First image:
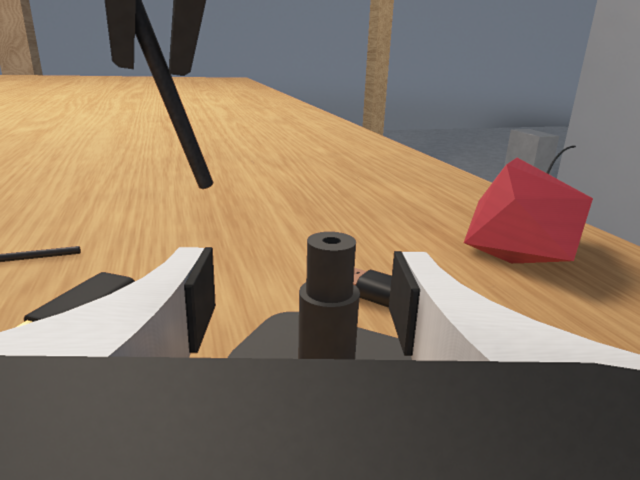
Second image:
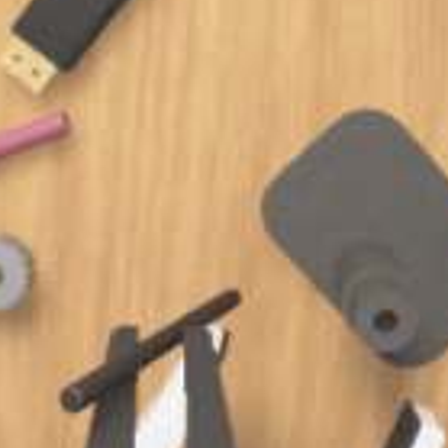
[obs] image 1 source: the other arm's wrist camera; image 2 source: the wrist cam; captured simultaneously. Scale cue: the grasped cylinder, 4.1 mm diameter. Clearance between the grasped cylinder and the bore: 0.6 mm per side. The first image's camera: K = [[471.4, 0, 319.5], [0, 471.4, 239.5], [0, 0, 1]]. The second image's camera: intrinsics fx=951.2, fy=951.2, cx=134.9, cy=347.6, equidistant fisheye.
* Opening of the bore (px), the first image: (331, 240)
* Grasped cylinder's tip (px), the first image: (206, 186)
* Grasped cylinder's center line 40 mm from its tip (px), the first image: (140, 22)
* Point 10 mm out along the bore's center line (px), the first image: (333, 206)
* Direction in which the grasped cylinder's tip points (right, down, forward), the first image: [0.25, 0.84, 0.48]
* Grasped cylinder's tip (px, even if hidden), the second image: (232, 297)
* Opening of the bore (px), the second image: (385, 321)
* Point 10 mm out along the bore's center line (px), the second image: (390, 333)
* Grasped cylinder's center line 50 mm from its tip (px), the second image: (116, 371)
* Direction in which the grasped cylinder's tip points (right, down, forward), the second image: [0.44, -0.27, 0.86]
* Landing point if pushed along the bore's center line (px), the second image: (236, 279)
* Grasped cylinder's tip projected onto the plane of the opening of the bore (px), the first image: (210, 243)

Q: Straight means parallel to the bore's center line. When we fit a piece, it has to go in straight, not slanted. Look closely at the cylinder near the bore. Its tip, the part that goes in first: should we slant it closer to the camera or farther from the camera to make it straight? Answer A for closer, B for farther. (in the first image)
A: A

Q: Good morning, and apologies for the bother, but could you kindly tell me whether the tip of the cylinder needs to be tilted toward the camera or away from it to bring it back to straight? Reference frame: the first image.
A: Toward

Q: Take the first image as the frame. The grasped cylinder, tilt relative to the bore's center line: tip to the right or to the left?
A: Right

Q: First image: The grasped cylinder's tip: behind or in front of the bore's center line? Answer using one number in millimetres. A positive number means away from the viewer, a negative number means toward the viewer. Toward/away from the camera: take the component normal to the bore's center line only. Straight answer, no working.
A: -1

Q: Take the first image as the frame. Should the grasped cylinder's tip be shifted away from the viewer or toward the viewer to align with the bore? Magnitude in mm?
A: Away, 1 mm

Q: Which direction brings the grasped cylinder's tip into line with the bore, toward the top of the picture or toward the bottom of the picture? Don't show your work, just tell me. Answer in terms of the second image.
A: Down
